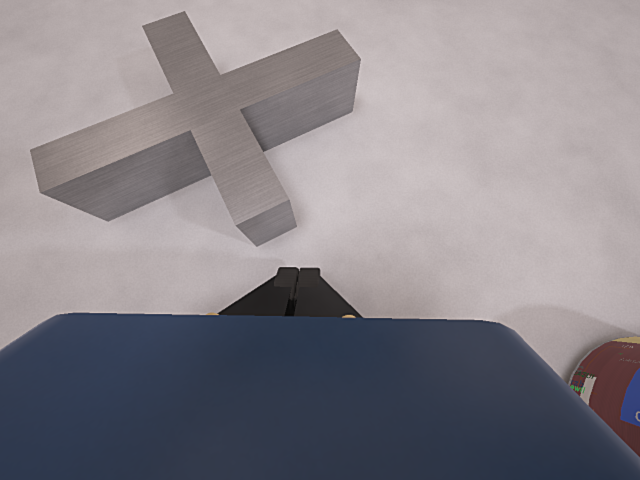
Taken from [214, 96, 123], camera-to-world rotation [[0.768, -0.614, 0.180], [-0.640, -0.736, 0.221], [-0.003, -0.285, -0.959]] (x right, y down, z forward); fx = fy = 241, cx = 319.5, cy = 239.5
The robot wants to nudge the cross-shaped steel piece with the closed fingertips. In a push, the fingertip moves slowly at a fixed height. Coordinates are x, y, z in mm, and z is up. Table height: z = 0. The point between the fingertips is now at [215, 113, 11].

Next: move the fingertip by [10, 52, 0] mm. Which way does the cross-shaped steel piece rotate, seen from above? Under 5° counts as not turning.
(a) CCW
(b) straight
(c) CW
b
